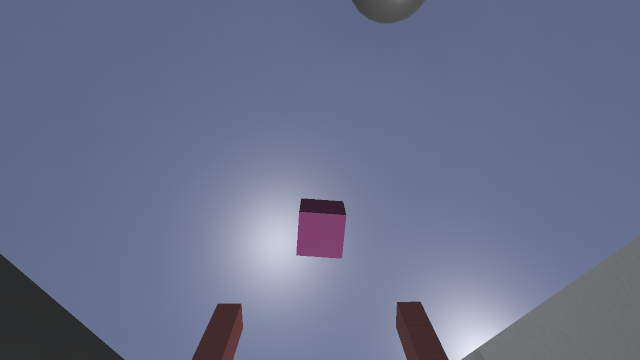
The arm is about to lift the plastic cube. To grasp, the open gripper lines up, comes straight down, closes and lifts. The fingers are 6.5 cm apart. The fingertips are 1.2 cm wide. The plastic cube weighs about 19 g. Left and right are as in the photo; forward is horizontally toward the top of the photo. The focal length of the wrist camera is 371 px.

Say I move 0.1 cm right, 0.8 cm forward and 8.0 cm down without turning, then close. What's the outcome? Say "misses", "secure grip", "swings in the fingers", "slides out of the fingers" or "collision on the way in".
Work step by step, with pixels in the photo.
Open fingertips: (269, 228) and (372, 227)
Their height above the table: 1.2 cm
Way in: clear.
The fingers overlap it by 1.5 cm from their tips.
Width at the pads: 2.7 cm
Once gripped, the pads press on it about 5° from head-on.
Weight: about 19 g
Center of mass: (320, 227), 0.1 cm horizontally from the middle of where it's gripped
The pads can hold that.
Answer: secure grip

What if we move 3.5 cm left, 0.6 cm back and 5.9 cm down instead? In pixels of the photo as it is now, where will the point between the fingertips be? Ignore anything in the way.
(258, 263)

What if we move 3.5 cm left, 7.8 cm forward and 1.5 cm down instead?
(233, 125)

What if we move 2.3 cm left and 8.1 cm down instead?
(283, 238)

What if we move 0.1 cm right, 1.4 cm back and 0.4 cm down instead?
(321, 334)

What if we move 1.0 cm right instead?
(342, 312)

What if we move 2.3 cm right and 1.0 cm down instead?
(370, 299)

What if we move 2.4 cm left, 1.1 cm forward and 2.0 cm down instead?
(269, 267)

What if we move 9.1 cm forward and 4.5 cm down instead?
(318, 93)
